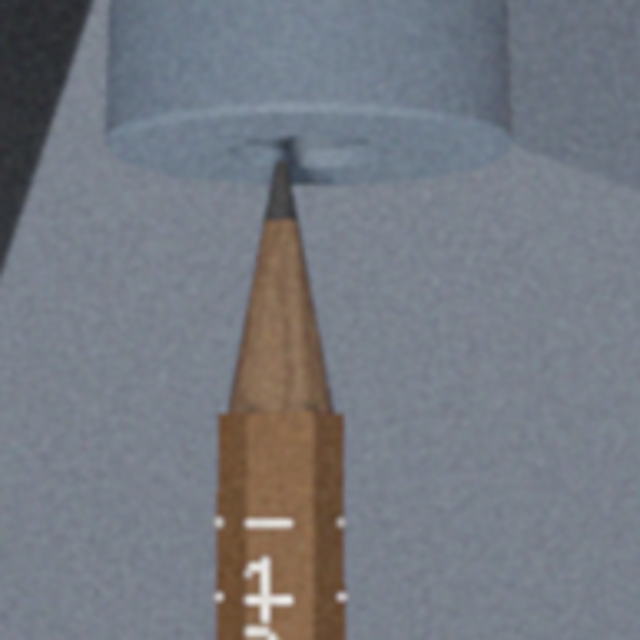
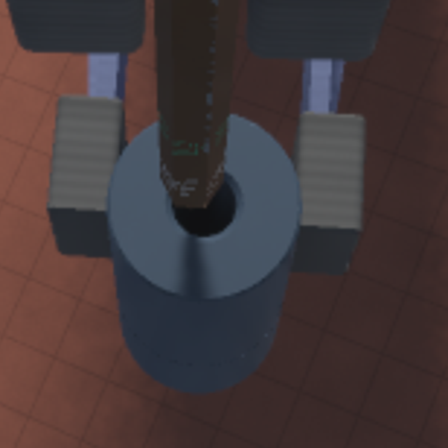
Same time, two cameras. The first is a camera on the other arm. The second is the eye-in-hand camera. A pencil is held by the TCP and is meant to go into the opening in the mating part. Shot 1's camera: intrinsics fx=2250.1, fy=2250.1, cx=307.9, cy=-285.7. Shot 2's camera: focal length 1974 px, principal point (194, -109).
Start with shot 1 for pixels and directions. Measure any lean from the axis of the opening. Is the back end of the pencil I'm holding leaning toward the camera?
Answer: No.
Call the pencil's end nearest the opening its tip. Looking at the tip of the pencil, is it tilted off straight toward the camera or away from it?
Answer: Toward
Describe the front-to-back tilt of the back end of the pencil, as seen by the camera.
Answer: Leaning away from the camera
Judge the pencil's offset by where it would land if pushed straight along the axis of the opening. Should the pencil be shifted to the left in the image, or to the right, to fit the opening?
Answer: It should be shifted to the right.
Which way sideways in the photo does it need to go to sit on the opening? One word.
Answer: right
